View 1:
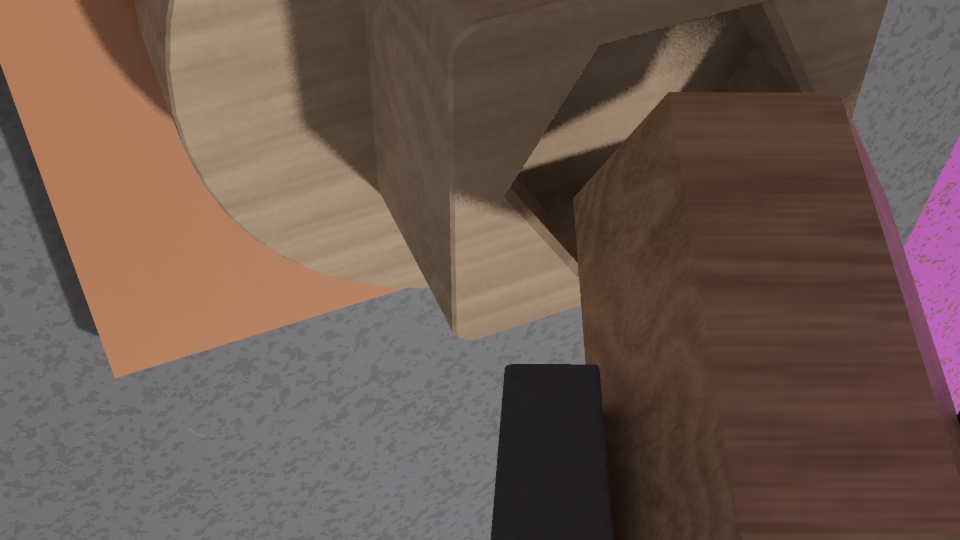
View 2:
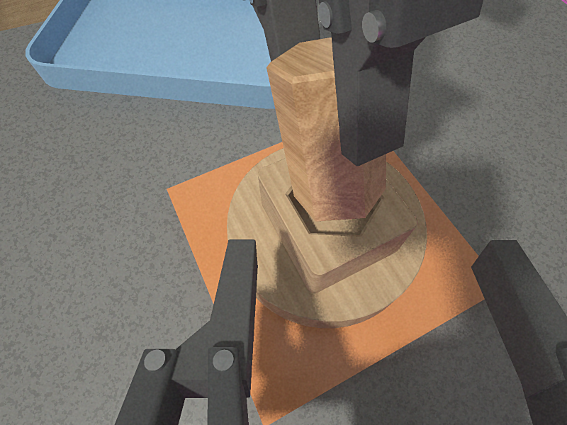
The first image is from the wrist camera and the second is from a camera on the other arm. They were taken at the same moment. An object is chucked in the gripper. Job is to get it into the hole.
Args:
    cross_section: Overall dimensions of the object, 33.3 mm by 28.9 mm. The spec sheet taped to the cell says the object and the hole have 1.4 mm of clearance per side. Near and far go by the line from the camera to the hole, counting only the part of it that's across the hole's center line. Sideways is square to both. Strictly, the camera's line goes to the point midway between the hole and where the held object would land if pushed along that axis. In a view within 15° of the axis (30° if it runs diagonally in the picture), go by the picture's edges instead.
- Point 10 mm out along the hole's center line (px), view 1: [714, 208]
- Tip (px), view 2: [339, 194]
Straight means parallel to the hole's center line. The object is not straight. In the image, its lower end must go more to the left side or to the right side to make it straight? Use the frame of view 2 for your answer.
left
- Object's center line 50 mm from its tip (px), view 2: [324, 55]
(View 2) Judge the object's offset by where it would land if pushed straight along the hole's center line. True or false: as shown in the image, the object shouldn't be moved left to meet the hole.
False
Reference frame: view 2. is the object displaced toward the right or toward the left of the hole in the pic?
toward the right
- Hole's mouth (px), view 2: [334, 196]
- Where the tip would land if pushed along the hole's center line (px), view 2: [336, 204]
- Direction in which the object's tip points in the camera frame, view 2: [0.18, 0.73, 0.66]
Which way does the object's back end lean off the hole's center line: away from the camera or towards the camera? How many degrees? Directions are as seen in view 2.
Away, 17°
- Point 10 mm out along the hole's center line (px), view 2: [337, 182]
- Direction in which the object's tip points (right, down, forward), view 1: [0.00, -0.74, 0.67]
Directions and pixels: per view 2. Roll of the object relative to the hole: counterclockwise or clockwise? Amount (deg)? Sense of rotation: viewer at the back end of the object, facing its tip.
0°
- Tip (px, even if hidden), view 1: [728, 190]
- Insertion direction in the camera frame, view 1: [-0.39, -0.69, 0.61]
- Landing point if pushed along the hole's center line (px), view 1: [694, 148]
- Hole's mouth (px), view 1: [667, 148]
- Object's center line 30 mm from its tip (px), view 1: [775, 423]
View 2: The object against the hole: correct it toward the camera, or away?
away
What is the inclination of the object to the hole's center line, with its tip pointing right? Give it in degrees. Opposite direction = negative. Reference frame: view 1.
+19
